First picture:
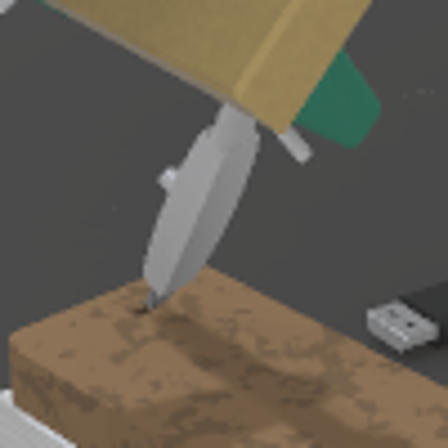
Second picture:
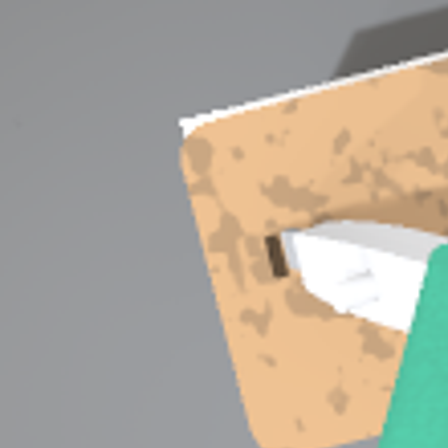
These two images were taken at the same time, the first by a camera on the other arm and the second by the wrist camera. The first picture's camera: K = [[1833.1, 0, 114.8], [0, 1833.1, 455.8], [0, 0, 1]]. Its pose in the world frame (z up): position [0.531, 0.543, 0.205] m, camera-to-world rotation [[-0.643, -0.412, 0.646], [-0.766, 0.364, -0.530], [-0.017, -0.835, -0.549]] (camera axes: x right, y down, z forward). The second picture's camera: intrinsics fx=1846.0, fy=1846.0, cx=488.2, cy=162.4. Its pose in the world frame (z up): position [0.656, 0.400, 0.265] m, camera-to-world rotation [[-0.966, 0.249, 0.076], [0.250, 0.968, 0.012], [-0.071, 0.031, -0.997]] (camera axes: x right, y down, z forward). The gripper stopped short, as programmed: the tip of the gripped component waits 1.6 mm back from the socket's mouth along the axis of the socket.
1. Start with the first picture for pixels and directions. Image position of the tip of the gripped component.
(157, 301)
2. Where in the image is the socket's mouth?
(145, 309)
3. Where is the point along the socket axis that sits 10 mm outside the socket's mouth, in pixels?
(145, 240)
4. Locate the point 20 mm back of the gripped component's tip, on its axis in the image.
(192, 222)
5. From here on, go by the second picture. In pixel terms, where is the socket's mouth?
(276, 256)
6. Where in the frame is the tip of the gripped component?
(289, 247)
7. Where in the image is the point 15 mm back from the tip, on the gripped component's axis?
(358, 266)
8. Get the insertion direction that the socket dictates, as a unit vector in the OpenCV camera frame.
[0.07, -0.03, 1.00]
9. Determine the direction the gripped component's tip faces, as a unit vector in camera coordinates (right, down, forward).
[-0.50, -0.07, 0.86]
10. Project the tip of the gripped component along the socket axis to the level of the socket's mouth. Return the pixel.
(292, 246)
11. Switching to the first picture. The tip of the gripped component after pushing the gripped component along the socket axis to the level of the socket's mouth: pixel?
(157, 312)
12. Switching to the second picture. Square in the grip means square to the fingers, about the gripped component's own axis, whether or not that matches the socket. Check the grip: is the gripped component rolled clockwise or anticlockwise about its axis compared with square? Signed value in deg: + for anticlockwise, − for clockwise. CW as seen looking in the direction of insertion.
6
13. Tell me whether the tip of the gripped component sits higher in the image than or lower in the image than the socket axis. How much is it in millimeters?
1.0 mm higher
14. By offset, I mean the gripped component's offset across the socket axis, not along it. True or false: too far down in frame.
False
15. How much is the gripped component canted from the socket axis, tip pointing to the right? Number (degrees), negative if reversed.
-34
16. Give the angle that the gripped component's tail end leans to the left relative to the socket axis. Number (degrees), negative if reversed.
-34
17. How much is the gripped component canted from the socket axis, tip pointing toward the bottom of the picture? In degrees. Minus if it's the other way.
-3
